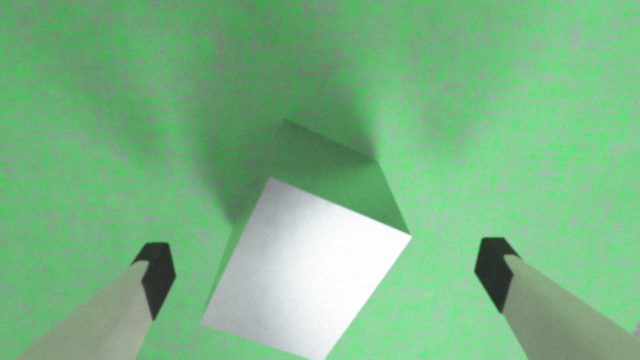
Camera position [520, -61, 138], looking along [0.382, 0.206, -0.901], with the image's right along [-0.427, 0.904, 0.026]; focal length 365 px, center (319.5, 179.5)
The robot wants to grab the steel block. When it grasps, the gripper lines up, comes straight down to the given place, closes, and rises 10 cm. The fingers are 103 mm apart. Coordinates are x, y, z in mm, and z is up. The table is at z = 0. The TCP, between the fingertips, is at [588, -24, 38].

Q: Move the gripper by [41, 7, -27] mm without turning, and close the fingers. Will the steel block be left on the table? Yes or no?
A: Yes

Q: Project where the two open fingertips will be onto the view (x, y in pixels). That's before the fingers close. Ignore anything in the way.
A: [184, 295] and [412, 290]
